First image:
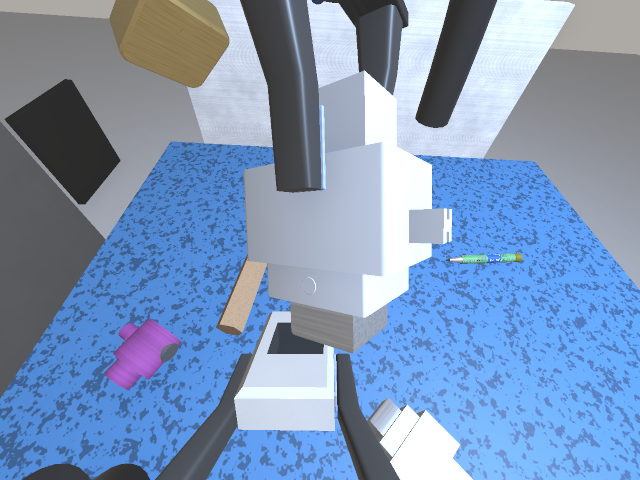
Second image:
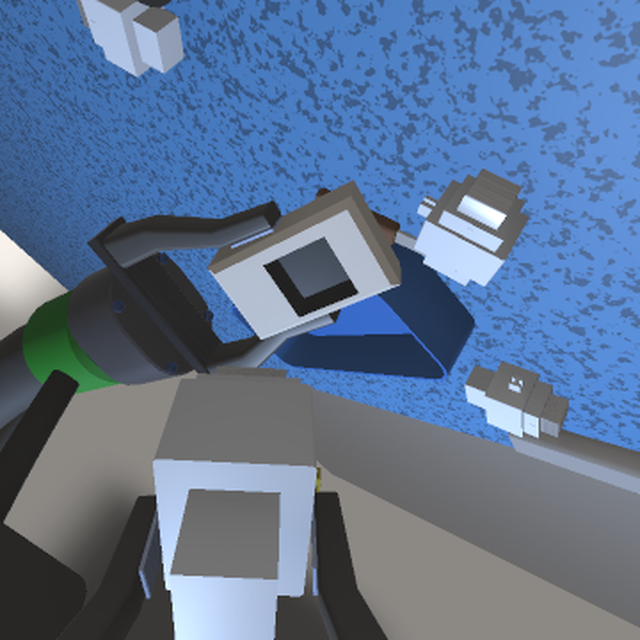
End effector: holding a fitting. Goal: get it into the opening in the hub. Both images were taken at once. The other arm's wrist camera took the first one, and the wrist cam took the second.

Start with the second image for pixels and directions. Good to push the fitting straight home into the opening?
Not yet. Tilt the fitting's back end 8° to the left and 8° away from the viewer, pivoting on its leading end. Twist it 34° anticlockwise, as seen from its back end. Shift the fitting 8.2 mm to the right and 33.5 mm toward the viewer. Then guide it straight in.

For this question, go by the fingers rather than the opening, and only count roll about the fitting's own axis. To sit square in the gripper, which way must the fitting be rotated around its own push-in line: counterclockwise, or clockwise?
It must be rotated counterclockwise, by 6 degrees.

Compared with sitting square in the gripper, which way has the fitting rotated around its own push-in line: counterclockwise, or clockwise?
It has rotated clockwise, by 6 degrees.
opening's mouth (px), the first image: (298, 336)
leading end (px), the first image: (340, 330)
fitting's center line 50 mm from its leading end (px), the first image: (337, 166)
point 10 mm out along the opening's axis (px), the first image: (297, 316)
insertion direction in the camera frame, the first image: [0.03, 0.96, 0.26]
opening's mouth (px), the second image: (310, 279)
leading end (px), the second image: (251, 393)
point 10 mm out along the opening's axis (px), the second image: (306, 296)
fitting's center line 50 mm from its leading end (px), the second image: (234, 535)
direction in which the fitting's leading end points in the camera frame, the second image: [0.01, -0.45, 0.89]
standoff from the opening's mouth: 22.7 mm
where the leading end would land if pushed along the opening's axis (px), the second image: (265, 348)
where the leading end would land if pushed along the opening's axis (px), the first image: (341, 390)

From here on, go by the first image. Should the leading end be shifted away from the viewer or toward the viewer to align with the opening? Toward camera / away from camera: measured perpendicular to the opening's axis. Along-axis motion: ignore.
away

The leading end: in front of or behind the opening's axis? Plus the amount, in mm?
in front, 30.8 mm
